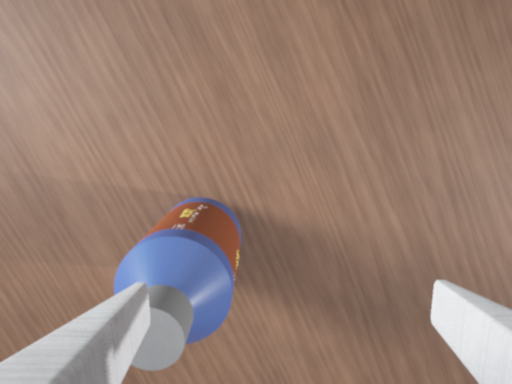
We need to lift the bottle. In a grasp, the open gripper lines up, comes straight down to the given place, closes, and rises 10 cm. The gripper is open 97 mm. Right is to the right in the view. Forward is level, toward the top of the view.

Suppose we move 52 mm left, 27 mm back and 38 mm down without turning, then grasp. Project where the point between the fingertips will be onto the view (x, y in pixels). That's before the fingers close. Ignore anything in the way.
[171, 311]

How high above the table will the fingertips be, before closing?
100 mm

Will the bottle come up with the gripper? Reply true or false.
true

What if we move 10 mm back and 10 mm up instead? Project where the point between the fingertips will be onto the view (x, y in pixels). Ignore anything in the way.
[292, 347]

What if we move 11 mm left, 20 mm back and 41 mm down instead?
[257, 295]

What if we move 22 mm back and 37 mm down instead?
[281, 303]

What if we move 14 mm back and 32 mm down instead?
[282, 292]

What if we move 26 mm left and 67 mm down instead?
[229, 236]

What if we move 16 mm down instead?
[286, 280]

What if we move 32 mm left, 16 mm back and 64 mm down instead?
[219, 267]
